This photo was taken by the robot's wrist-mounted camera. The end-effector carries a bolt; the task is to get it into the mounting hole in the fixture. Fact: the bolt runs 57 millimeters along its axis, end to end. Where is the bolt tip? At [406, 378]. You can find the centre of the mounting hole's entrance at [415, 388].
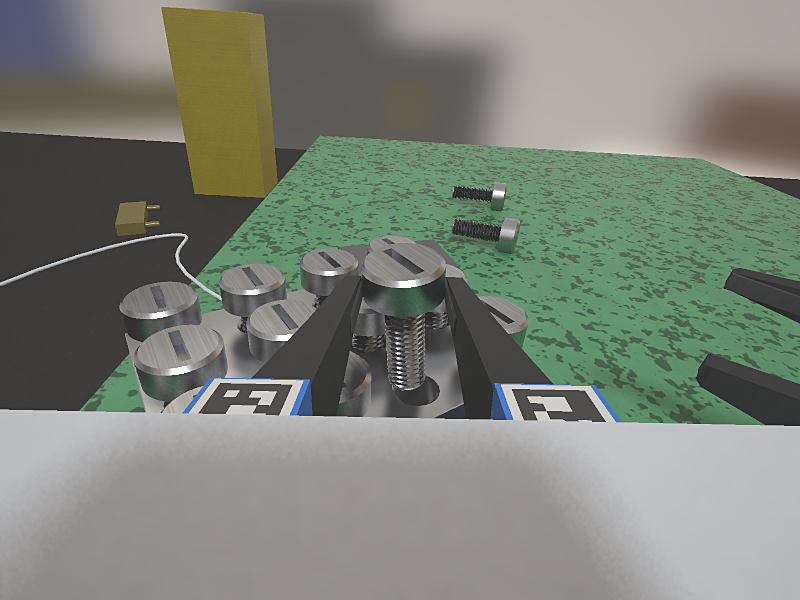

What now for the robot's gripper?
Swing the bolt's tail end 5 degrees to the right and 4 degrees away from the viewer, pivoting on its tip. Move the bolt 4.3 mm to the right and 1.9 mm toward the viewer. Then guide it straight in.

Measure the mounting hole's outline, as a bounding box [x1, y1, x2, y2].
[395, 375, 436, 403]

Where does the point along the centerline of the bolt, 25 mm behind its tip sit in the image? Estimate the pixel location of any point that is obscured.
[405, 332]

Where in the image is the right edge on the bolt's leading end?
[423, 378]

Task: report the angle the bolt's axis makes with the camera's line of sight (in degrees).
46 degrees

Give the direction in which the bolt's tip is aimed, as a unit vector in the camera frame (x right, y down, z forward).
[0.03, 0.82, 0.57]

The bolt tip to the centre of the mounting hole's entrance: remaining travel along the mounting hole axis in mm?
3.7 mm

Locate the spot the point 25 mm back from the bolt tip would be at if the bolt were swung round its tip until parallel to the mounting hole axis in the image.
[410, 329]

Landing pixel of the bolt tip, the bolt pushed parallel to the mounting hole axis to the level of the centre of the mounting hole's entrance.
[406, 384]
